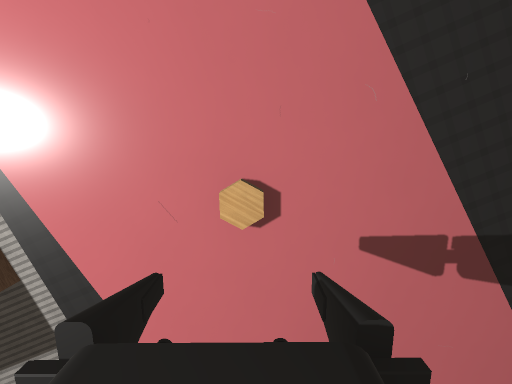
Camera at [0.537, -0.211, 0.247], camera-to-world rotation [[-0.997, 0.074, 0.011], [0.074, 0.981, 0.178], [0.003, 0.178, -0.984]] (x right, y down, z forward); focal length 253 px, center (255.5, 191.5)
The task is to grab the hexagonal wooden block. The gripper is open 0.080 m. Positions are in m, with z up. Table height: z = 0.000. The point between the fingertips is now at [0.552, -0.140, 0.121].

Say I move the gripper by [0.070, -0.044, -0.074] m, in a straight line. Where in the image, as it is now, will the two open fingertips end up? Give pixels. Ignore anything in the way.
[102, 189] and [201, 188]

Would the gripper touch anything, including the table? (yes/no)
no

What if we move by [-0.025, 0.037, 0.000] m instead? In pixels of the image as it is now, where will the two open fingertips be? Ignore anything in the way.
[216, 340] and [358, 339]

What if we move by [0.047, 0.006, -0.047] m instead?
[123, 260] and [233, 259]

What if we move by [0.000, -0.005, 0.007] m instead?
[156, 281] and [314, 280]

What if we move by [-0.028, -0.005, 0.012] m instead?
[209, 282] and [372, 280]

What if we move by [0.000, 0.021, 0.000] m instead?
[168, 317] and [312, 316]

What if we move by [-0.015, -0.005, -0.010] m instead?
[193, 264] and [333, 263]

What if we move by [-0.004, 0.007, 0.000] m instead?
[171, 295] and [318, 294]

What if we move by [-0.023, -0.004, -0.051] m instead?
[218, 238] and [327, 238]
